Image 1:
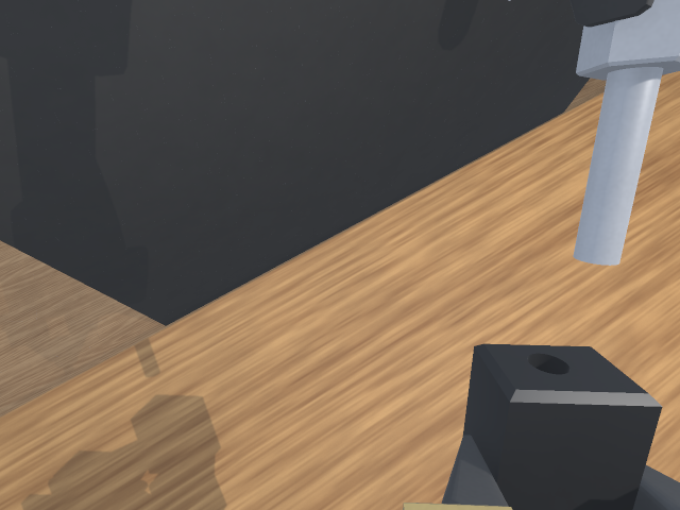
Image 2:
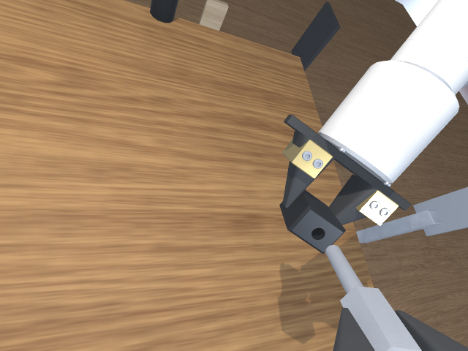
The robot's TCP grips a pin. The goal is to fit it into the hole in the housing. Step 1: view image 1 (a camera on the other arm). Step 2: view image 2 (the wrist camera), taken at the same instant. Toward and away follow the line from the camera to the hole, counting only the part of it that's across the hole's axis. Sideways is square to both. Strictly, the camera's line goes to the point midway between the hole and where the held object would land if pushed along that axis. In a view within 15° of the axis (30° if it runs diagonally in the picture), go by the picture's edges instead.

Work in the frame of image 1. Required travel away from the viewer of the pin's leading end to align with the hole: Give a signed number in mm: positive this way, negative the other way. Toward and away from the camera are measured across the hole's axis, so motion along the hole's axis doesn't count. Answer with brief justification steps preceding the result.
Image 1: tip at (595, 259), hole at (548, 363)
Image 2: tip at (332, 251), hole at (318, 233)
Let g be the gap along the axis, d the offset away from image 1's camera, and s the offset to the right in image 1
s ≈ 4.4 mm
In image 1 it looks 20.5 mm out along the axis: 0.89 g + 0.46 d - 0.01 s = 20.5
In image 2 it looks 2.2 mm across the axis (right is positive): -0.99 d + 0.14 s = 2.2
Solving: g = 23.9 mm, d = -1.6 mm
Answer: 1.6

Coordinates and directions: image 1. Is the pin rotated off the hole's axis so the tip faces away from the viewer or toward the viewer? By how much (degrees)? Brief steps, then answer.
If it were straight, the pin would be seen about 77° from end-on
It's seen about 77° from end-on
Its rear end leans 77 - 77 = 0°
Answer: 0 degrees

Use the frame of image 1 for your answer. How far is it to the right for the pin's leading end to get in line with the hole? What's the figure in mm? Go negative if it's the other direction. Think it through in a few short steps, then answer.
Tip at (595, 259), hole at (548, 363)
Gap along the axis ≈ 24.0 mm
Pushed straight in, it lands at (571, 374)
Its miss has a component of 25.6 px to the right
Scale that way ≈ 5.85 px/mm
Offset = 25.6 / 5.85 = 4.4 mm
Answer: -4.4
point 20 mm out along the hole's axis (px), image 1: (564, 273)
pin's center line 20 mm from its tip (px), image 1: (619, 146)
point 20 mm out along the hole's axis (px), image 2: (329, 254)
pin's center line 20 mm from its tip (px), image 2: (349, 279)
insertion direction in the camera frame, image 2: [0.05, -0.29, 0.96]
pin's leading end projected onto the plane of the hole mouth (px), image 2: (318, 226)
